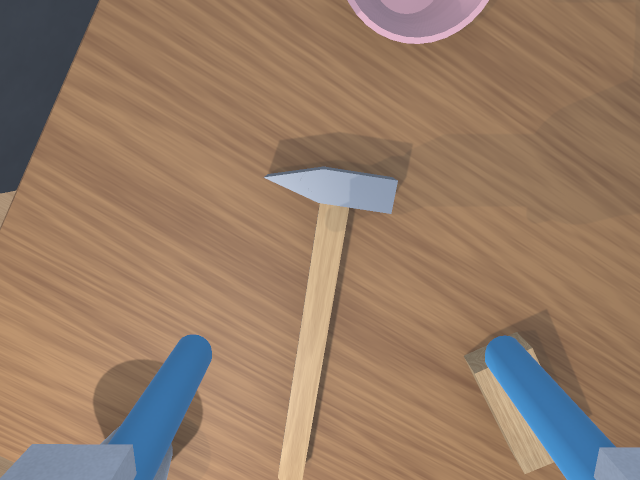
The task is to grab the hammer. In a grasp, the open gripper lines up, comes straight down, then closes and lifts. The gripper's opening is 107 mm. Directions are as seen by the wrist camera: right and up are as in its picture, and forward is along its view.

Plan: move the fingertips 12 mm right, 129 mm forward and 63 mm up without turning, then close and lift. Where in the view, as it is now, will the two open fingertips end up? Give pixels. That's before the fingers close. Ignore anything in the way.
(276, 212) and (428, 213)

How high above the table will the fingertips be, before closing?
19 mm

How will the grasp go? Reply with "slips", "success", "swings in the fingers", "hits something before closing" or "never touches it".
slips

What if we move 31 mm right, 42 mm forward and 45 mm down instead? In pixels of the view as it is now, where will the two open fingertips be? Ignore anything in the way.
(296, 419) and (513, 421)

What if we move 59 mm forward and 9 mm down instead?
(240, 338) and (440, 339)
